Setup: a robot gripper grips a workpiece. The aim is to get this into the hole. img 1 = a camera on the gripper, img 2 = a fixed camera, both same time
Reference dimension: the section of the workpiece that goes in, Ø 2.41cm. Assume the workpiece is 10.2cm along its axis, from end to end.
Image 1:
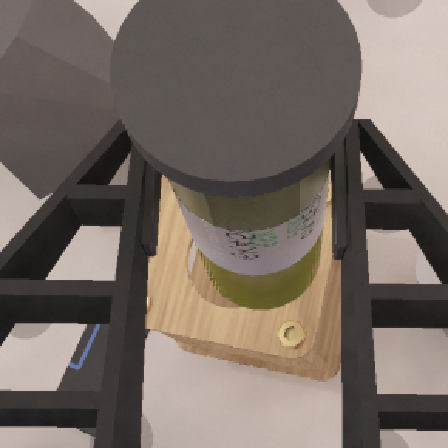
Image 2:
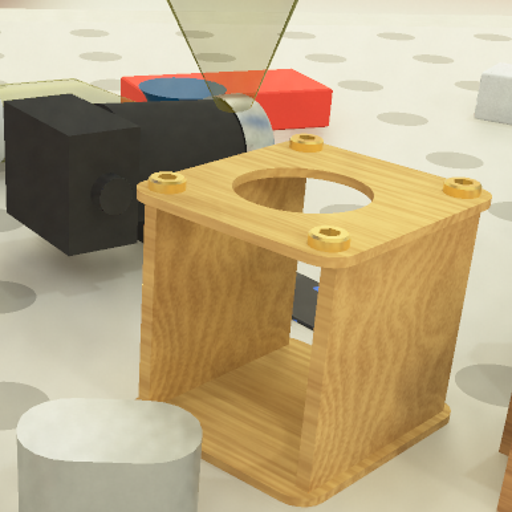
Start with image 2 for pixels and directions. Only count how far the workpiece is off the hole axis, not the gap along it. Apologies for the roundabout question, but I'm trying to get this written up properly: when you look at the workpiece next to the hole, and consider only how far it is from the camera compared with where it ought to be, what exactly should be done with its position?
Move it farther from the camera

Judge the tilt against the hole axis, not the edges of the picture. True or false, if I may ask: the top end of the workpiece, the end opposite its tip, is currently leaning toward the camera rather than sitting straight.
True

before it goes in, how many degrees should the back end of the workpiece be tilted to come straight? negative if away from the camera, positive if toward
-10°

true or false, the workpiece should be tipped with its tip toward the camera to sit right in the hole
true

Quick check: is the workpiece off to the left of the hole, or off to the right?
It's off to the left.

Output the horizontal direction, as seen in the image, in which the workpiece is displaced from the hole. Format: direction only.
left

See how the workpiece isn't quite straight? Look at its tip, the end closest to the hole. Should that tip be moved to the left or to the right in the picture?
Left

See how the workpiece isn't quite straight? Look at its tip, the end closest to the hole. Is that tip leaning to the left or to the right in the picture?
Right
